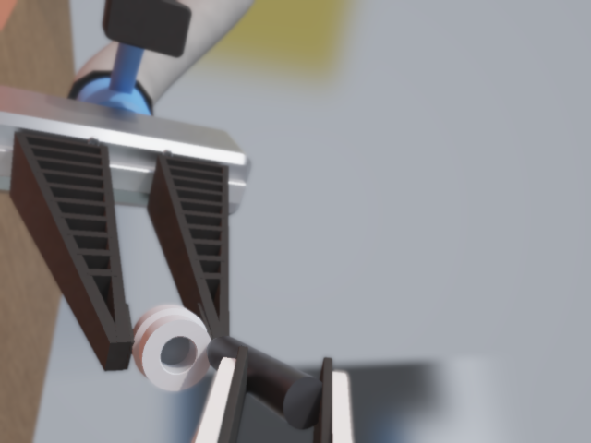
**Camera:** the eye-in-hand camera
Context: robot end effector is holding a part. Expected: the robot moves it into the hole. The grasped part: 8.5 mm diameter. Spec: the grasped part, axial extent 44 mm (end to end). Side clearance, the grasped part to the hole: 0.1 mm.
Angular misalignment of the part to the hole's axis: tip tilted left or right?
left

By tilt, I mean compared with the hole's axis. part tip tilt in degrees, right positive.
-6

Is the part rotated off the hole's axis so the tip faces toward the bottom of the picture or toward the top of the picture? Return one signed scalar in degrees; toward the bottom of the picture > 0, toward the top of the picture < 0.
-1

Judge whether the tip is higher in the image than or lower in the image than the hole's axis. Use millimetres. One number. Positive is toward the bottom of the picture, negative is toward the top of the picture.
-1
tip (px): (217, 349)
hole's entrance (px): (178, 355)
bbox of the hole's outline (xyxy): [160, 337, 196, 373]
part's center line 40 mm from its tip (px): (295, 396)
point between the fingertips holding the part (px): (283, 374)
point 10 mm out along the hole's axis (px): (185, 364)

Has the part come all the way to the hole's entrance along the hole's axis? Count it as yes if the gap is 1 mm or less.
yes
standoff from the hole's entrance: 0 mm
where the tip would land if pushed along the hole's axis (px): (217, 349)
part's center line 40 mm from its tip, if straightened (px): (274, 396)
